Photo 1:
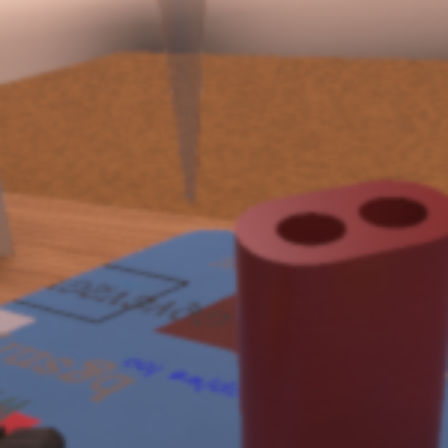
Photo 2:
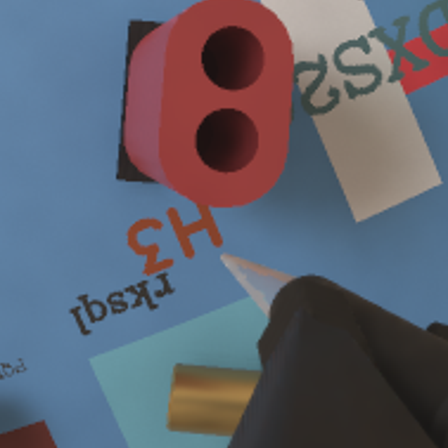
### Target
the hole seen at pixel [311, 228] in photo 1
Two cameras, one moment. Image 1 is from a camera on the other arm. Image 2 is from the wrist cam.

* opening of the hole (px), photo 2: (227, 140)
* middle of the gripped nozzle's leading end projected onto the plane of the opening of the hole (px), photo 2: (214, 249)

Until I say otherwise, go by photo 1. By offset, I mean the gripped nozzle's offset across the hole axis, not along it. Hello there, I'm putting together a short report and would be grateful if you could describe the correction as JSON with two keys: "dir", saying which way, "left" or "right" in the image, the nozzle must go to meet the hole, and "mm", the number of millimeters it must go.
{"dir": "right", "mm": 20}

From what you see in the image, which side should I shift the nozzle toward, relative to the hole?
The right
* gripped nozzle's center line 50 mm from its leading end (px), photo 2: (327, 327)

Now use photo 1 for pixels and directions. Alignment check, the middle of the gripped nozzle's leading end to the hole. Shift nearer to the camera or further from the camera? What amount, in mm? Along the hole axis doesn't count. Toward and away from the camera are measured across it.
further, 7 mm
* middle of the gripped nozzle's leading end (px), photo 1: (191, 200)
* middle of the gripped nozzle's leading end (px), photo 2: (225, 257)
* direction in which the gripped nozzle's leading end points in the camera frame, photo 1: [0.02, 0.76, 0.66]
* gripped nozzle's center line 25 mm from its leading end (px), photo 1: (183, 47)
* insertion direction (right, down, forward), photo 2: [-0.12, 0.10, 0.99]
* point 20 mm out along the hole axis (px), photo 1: (312, 115)
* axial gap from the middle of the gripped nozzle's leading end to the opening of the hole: 9 mm
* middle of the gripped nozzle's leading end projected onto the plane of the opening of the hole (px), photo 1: (194, 250)

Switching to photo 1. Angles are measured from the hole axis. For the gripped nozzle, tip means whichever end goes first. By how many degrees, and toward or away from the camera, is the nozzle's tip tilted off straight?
2 degrees, away from the camera.

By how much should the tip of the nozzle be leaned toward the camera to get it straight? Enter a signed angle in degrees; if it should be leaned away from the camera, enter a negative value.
2°
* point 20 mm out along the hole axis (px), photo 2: (254, 144)
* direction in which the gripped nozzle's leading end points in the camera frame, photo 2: [-0.15, 0.08, 0.98]
